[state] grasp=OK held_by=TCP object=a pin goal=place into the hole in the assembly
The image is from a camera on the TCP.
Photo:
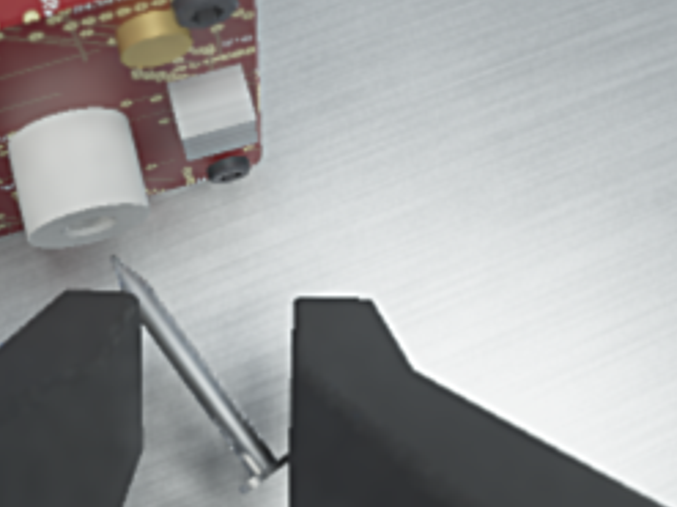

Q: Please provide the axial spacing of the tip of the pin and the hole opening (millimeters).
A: 3.7 mm

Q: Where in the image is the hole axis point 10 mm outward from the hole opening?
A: [109, 307]

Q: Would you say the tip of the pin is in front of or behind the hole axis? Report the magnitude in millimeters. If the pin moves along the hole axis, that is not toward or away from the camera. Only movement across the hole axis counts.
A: behind, 1.5 mm

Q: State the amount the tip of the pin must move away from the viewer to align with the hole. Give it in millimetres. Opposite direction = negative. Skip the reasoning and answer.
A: -1.5

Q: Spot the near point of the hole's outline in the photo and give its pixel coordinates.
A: [87, 220]

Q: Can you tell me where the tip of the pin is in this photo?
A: [111, 255]

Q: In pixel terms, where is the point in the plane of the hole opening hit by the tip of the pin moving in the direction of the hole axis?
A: [104, 226]

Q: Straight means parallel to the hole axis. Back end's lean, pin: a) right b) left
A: a

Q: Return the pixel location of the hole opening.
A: [89, 226]

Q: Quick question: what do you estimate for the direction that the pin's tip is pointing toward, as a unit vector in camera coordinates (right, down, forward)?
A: [-0.59, -0.79, 0.14]
